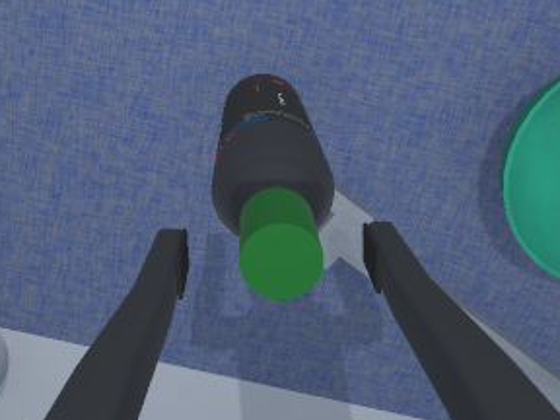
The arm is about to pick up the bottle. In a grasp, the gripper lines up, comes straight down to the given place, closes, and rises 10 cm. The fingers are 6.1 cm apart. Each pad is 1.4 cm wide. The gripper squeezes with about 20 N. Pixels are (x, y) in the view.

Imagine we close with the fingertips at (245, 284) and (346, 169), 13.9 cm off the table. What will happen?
It's held firmly, and lifts cleanly.
